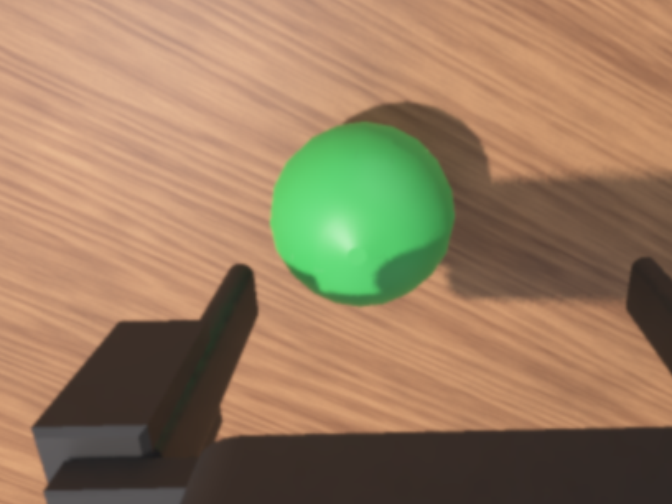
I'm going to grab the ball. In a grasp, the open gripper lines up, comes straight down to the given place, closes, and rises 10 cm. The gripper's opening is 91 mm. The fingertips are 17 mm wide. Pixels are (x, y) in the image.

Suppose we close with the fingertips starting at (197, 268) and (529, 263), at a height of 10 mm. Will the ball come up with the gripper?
No.
